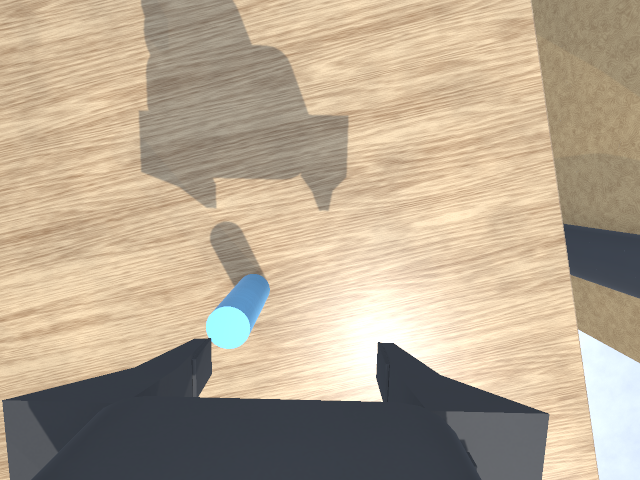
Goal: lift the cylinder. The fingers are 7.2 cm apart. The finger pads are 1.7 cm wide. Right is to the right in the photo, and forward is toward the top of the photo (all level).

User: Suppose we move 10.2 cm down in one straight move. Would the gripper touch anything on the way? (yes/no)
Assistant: yes

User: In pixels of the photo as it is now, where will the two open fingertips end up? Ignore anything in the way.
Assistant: (253, 291) and (355, 294)
